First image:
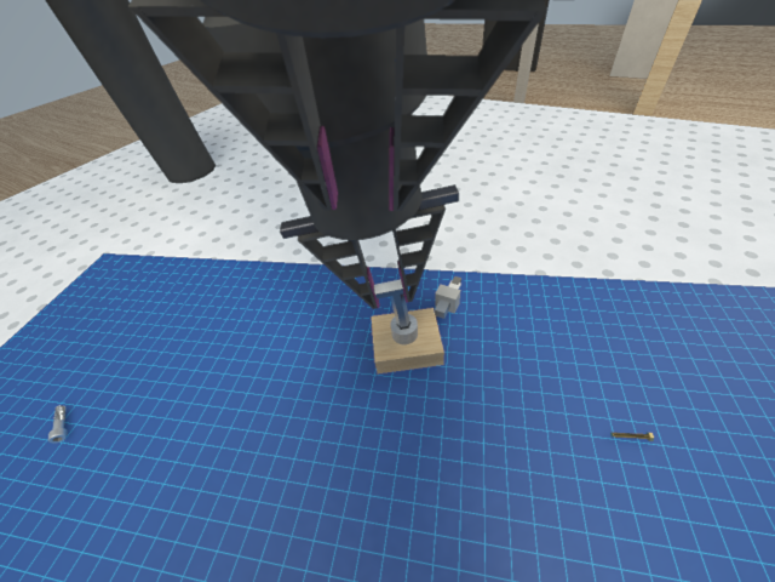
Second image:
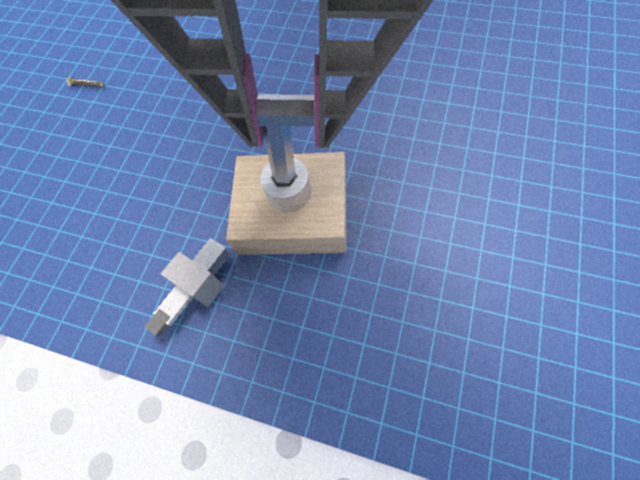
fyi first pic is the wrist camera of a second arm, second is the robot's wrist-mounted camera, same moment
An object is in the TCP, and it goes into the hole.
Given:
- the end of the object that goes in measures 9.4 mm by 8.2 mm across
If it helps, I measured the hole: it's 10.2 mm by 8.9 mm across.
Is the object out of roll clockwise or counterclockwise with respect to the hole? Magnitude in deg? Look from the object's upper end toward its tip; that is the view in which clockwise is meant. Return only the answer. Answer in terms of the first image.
0°
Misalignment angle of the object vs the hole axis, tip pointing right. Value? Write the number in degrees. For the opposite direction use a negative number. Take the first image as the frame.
+5
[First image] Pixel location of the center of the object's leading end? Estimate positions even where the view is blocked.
(403, 322)
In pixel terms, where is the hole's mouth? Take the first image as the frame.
(403, 323)
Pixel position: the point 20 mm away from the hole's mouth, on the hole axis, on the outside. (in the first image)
(402, 305)
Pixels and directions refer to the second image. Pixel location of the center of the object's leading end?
(283, 174)
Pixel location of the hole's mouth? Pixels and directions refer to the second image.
(284, 176)
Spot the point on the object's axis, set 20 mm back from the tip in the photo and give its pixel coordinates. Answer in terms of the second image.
(278, 142)
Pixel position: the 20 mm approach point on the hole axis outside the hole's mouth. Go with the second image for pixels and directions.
(274, 145)
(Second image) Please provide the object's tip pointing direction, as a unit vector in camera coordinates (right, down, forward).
[0.00, 0.40, 0.92]
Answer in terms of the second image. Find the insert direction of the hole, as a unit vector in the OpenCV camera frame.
[0.09, 0.40, 0.91]
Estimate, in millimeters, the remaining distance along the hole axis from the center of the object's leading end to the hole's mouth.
1.4 mm
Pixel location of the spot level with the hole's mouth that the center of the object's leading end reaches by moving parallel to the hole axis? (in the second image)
(284, 176)
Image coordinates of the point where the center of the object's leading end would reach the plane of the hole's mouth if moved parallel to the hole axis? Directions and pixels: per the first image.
(403, 323)
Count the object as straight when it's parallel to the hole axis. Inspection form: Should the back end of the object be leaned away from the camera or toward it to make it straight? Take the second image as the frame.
The back end should be leaned 2° away from the camera.
